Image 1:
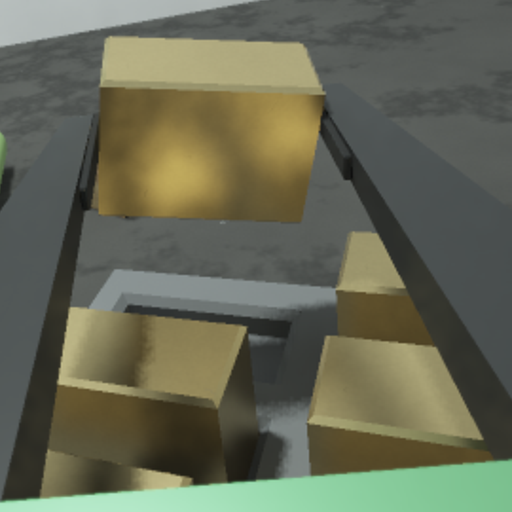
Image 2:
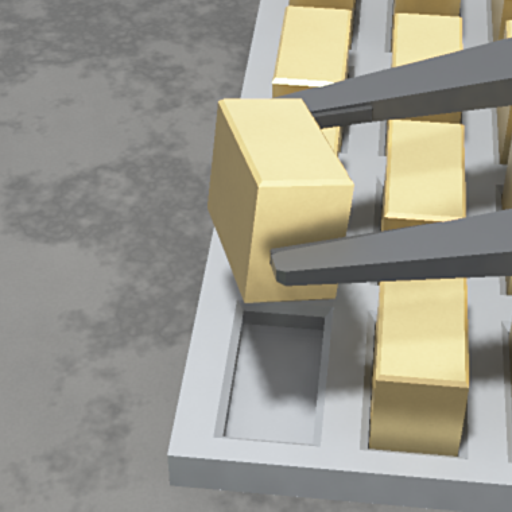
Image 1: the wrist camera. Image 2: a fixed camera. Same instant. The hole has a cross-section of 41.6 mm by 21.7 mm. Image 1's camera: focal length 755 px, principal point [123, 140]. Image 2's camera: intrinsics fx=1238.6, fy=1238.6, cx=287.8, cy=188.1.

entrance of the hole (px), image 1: [192, 333]
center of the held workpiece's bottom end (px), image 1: [196, 191]
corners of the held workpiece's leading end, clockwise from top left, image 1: [107, 163], [281, 169], [295, 222], [103, 215]
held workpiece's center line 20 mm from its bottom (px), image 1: [204, 110]
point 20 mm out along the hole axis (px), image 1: [182, 259]
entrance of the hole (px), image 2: [276, 368]
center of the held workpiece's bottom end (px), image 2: [267, 254]
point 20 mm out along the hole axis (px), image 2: [277, 314]
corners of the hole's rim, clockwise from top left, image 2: [243, 305], [325, 312], [312, 439], [222, 431]
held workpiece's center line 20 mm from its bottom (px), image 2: [277, 180]
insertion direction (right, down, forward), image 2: [-0.01, 0.75, 0.66]
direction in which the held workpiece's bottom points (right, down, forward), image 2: [-0.12, 0.87, 0.48]
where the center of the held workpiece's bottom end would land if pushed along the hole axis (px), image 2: [267, 354]
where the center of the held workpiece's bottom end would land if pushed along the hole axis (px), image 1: [214, 328]

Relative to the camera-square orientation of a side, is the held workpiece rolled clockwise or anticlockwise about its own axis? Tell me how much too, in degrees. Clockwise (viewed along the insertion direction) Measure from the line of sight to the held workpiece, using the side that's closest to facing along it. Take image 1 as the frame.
anticlockwise, 6°

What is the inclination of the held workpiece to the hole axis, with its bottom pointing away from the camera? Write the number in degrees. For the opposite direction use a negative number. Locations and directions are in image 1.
9

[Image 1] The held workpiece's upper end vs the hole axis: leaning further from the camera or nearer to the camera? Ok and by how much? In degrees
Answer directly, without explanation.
nearer, 9°

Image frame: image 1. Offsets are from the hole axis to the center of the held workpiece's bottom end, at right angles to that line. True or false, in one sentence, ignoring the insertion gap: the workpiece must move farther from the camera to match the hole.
False, it must not move farther from the camera.

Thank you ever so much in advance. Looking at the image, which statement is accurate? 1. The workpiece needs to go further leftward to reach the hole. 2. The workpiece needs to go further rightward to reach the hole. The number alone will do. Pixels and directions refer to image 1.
1

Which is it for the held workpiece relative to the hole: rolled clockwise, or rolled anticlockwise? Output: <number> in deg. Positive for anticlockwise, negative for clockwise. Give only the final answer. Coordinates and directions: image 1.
19

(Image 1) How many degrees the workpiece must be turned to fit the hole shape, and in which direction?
19° clockwise

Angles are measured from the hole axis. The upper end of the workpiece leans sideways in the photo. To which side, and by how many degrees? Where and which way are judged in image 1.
Right, 10°

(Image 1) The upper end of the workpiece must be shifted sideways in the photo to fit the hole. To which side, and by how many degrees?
Left, 10°

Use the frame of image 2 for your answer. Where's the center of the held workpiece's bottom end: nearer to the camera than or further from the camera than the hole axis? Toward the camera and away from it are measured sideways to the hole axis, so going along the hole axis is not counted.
further

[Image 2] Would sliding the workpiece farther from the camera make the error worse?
Yes
